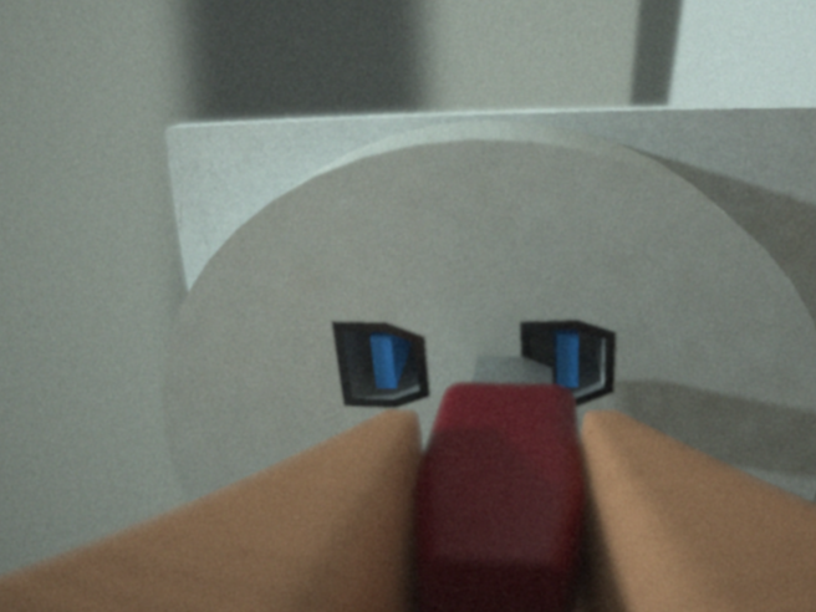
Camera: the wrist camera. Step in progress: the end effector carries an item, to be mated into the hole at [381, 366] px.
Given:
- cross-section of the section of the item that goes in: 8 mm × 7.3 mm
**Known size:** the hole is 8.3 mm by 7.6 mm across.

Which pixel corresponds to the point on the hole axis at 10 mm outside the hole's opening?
(360, 416)

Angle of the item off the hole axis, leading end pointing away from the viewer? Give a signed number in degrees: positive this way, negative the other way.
4

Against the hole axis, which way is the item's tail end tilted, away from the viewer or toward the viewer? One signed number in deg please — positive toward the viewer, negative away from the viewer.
4

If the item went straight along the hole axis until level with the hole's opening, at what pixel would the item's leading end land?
(514, 375)

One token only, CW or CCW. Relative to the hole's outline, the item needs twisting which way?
CCW

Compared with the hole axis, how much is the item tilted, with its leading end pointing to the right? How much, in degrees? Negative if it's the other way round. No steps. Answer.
3

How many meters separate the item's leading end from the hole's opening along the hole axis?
0.0032 m

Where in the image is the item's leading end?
(514, 391)

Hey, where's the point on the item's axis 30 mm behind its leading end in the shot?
(493, 600)
